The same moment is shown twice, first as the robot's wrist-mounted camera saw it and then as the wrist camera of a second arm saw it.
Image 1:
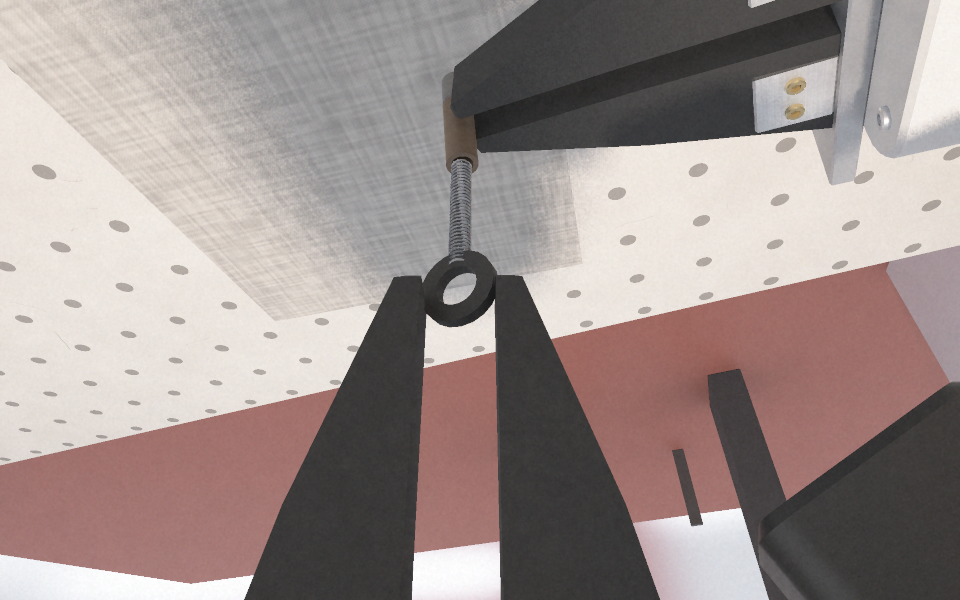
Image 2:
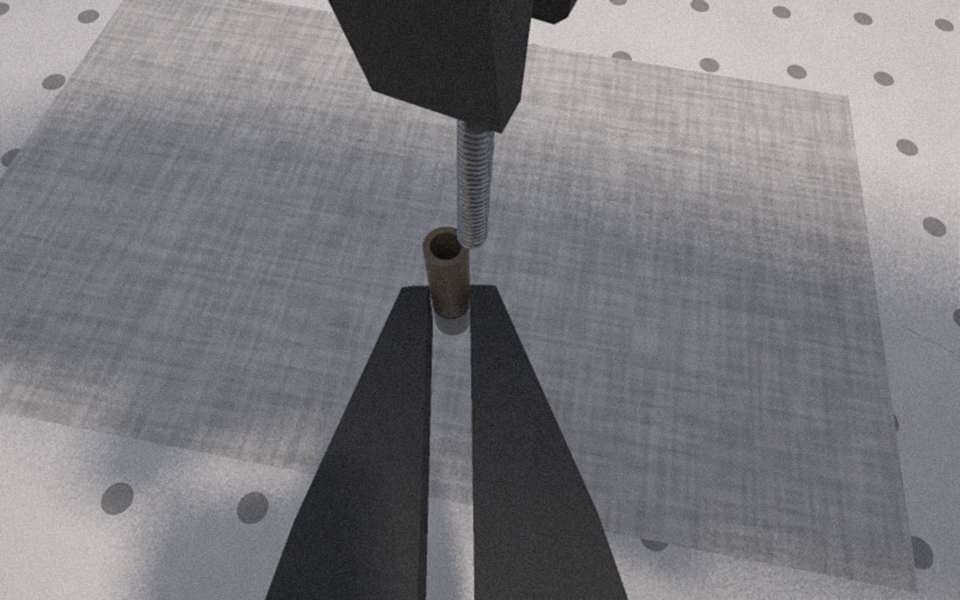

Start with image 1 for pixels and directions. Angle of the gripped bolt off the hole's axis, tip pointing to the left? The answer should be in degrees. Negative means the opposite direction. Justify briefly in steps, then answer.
Tip at [461, 166]
30 mm back along its center line: [459, 270]
If it were straight, that would be at [469, 269]
The difference has a component of 9.9 px to the left
At about 4.81 px/mm, that's 9.9 / 4.81 = 2.1 mm
Its back end leans asin(2.1 / 30) = 4° that way, so its tip points to the right
=> -4
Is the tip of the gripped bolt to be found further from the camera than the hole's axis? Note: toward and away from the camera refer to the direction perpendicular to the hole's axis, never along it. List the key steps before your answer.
Image 1: tip at [461, 166], hole at [462, 164]
Image 2: tip at [472, 237], hole at [445, 246]
Let g be the gap along the axis, d the offset away from image 1's camera, and s the offset to the right in image 1
s ≈ -0.2 mm
In image 1 it looks 0.3 mm out along the axis: 0.7 g + 0.71 d = 0.3
In image 2 it looks 4.4 mm across the axis (right is positive): -0.88 d - 0.47 s = 4.4
Solving: g = 5.4 mm, d = -4.9 mm
=> No
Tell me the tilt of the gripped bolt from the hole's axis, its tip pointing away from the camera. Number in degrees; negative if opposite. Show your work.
If it were straight, the gripped bolt would be seen about 45° from end-on
It's seen about 45° from end-on
Its back end leans 45 - 45 = 0°
=> 0
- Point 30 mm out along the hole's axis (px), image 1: [470, 262]
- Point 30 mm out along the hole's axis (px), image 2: [433, 122]
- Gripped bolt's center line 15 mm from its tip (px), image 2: [474, 175]
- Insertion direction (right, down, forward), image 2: [0.00, 0.43, 0.90]
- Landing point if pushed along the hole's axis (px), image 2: [472, 254]
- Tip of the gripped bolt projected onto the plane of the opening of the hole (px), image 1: [460, 149]
